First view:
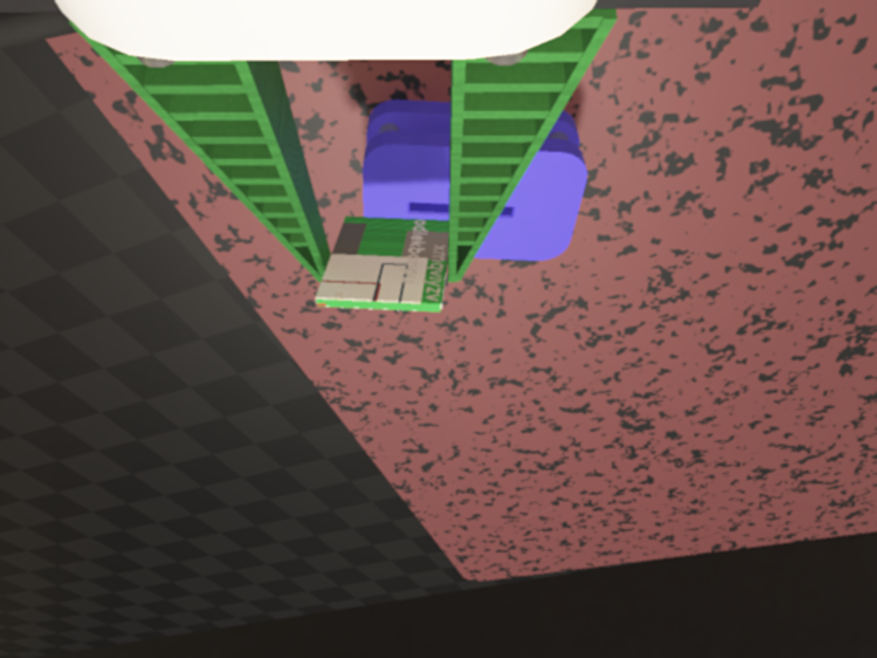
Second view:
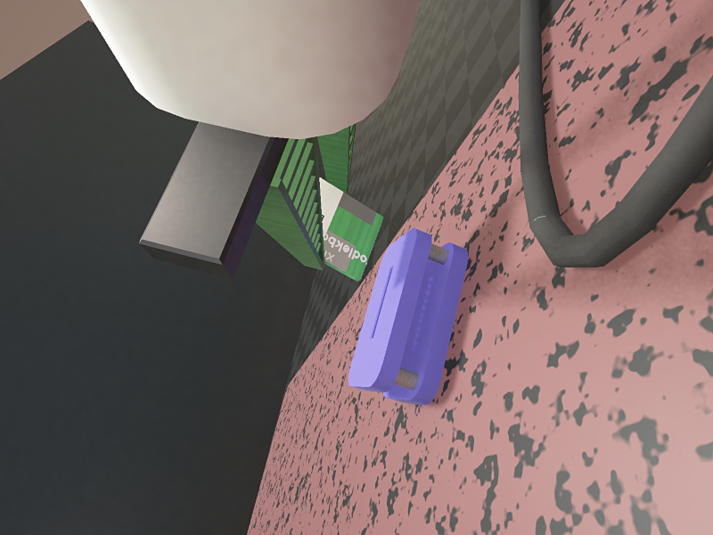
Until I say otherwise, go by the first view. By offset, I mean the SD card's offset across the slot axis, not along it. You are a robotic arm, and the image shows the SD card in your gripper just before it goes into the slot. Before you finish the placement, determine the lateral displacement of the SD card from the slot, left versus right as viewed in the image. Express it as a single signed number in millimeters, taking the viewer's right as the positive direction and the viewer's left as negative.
-14.4 mm
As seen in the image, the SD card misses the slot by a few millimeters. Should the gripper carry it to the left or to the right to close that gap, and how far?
To the right, 14.4 mm
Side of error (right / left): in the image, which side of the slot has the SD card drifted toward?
Left
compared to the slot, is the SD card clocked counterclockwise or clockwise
counterclockwise
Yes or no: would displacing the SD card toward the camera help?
No
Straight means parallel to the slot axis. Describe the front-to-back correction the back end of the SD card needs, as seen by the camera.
Leaning away from the camera
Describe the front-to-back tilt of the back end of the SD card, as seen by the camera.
Leaning toward the camera
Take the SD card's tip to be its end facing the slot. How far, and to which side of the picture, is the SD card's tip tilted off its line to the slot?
5° to the right
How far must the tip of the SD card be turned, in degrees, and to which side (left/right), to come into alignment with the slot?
5 degrees, left
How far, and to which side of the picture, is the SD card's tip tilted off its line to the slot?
5° to the right
